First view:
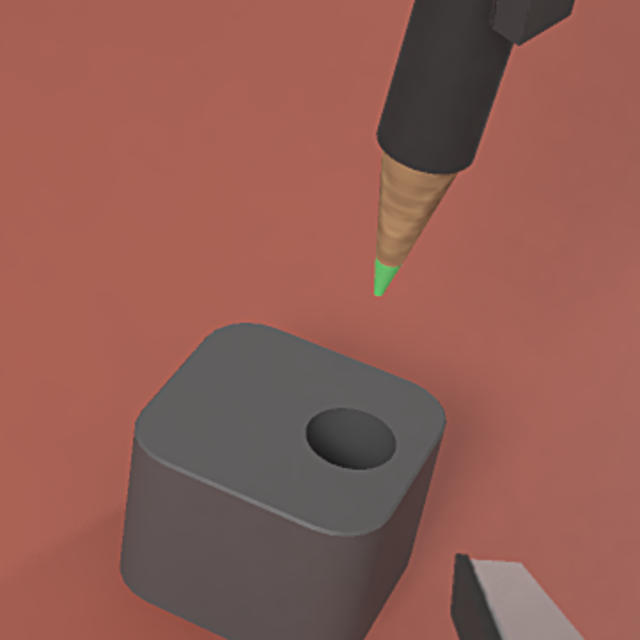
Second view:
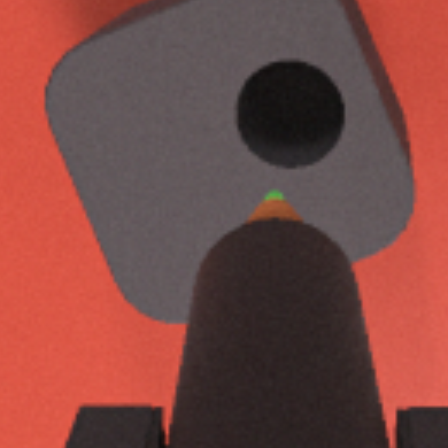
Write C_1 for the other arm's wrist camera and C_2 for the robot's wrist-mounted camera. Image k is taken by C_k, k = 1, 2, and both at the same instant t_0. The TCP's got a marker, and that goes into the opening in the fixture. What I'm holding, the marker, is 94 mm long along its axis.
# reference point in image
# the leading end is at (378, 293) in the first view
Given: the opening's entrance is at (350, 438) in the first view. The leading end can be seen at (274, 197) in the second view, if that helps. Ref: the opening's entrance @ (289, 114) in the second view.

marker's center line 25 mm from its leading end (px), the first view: (411, 189)
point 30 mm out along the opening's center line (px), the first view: (376, 323)
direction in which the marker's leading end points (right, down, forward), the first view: [-0.15, 0.73, 0.67]
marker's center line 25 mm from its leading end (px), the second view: (275, 264)
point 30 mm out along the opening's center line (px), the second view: (275, 163)
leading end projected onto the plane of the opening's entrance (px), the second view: (293, 126)
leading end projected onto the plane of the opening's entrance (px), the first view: (345, 443)

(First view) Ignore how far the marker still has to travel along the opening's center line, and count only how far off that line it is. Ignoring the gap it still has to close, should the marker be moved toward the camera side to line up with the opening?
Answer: No

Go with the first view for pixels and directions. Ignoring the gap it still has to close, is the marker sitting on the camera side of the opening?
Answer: Yes

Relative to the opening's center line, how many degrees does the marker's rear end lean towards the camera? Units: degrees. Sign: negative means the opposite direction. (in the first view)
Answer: +3

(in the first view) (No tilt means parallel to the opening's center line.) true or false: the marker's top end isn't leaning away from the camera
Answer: true

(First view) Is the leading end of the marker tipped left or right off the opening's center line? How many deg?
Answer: 4° left

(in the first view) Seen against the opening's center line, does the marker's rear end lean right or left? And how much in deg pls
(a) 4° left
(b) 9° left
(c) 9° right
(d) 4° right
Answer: d

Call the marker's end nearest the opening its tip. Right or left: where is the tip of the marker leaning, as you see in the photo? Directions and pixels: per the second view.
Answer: left

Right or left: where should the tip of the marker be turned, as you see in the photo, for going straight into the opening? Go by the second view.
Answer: right
